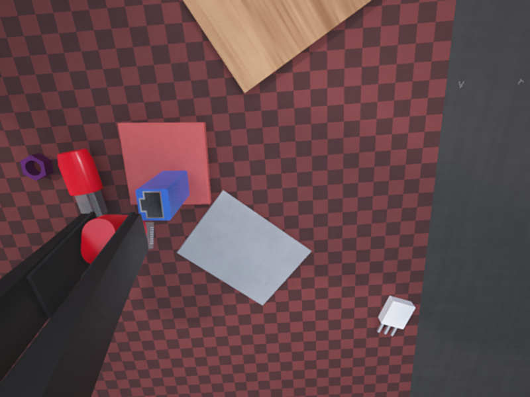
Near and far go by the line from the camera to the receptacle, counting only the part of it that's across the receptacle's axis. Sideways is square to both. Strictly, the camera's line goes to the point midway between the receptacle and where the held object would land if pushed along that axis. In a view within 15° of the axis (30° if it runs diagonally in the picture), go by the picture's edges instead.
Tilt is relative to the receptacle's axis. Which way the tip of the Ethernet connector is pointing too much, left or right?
It points too much to the right.

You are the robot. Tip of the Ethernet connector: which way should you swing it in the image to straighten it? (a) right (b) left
b

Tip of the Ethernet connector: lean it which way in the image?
Left

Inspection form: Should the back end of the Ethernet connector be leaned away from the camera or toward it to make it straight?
The back end should be leaned 17° away from the camera.

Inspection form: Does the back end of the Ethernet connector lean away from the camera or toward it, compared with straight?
The back end leans 17° toward the camera.

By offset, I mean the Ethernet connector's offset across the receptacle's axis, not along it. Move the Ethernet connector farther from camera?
No

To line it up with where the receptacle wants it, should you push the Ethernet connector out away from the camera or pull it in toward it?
Pull in

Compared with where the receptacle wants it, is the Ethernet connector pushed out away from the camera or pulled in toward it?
Pushed out
